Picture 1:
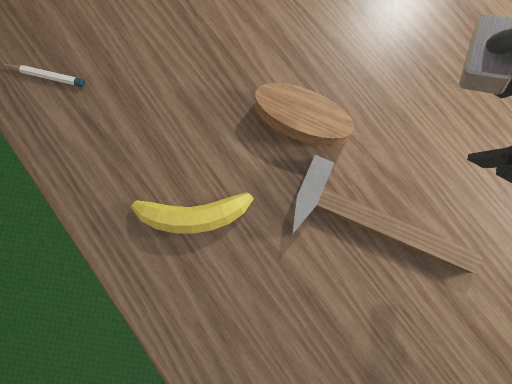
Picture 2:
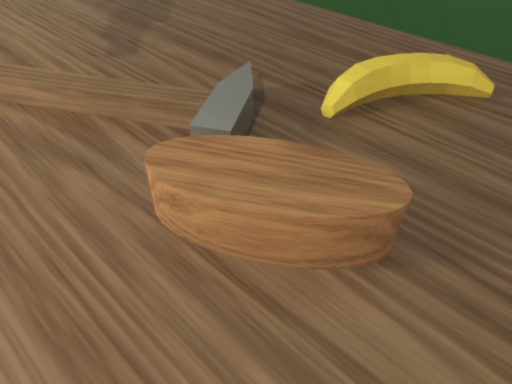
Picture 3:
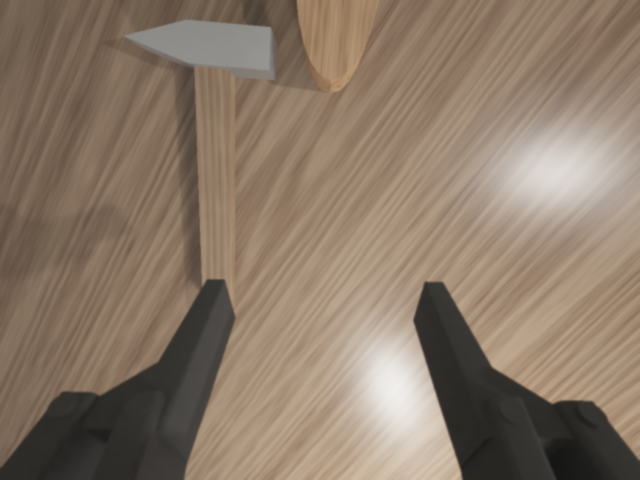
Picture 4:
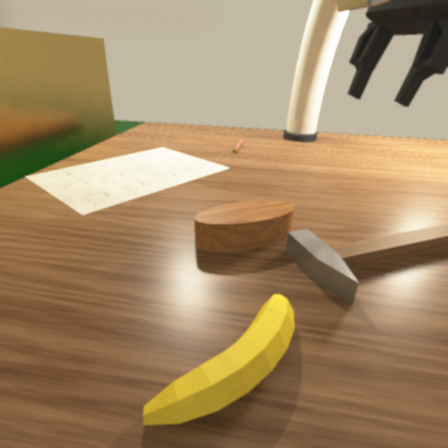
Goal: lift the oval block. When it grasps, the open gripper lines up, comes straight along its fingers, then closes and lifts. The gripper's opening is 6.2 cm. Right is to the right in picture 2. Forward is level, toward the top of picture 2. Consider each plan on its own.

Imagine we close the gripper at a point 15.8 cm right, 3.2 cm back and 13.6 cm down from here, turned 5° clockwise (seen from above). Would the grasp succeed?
Yes

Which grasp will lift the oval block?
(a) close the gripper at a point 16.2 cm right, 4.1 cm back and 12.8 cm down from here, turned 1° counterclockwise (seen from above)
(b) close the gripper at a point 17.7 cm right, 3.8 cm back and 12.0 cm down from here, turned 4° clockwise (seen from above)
(b)

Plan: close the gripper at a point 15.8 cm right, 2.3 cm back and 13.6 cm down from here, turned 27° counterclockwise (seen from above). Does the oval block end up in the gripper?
No.

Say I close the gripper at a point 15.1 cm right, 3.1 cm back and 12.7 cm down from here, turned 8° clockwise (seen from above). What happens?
It's held firmly, and lifts cleanly.

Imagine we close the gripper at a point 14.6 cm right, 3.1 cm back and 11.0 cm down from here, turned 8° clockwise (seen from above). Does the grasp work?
No.

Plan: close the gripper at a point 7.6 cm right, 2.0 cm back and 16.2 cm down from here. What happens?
A finger hits the table on the way in.
